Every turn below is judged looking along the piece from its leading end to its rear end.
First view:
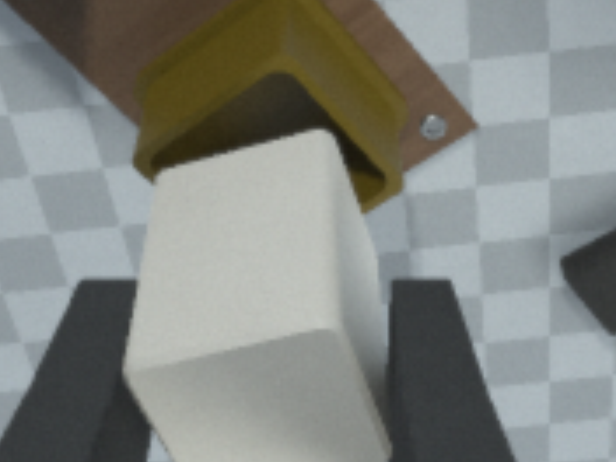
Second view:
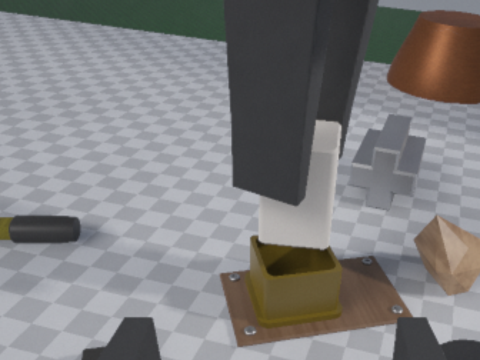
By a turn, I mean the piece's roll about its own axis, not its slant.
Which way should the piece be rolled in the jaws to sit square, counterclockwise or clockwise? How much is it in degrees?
Counterclockwise, 17°
